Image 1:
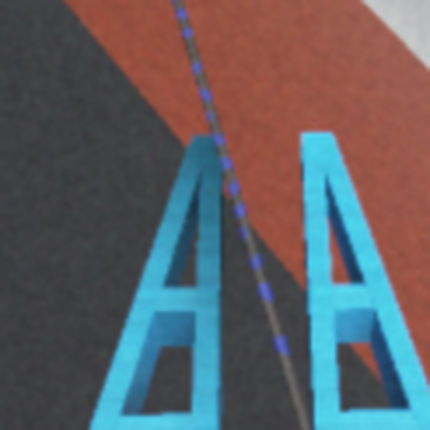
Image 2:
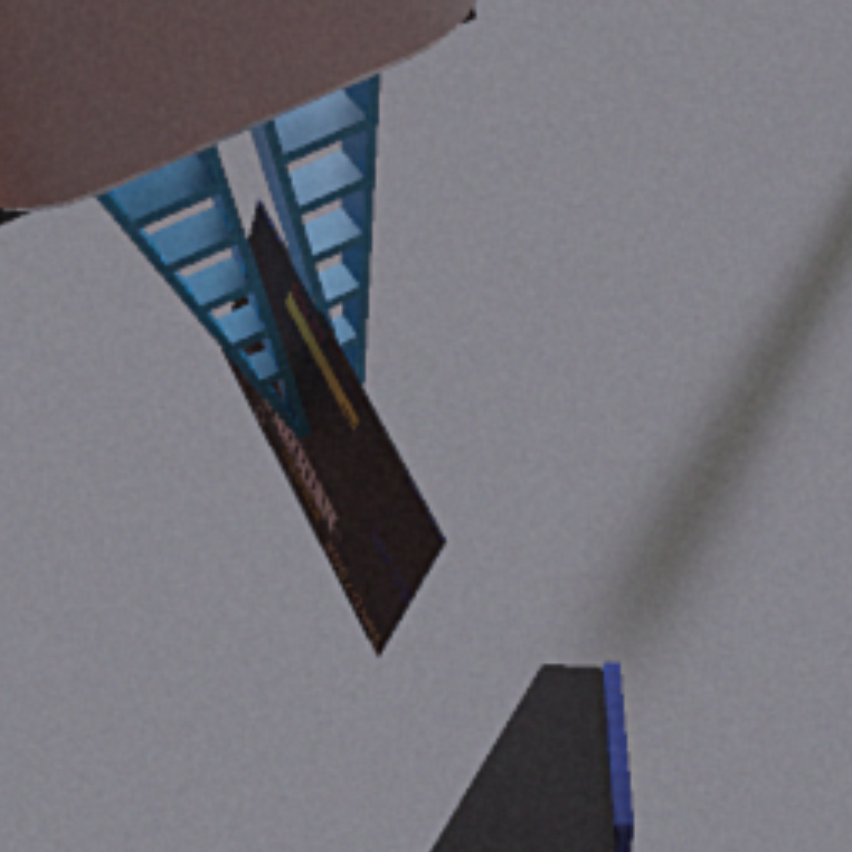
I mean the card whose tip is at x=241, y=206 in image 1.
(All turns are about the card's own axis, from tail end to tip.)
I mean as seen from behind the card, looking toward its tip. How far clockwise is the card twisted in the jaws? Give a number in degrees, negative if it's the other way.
-17
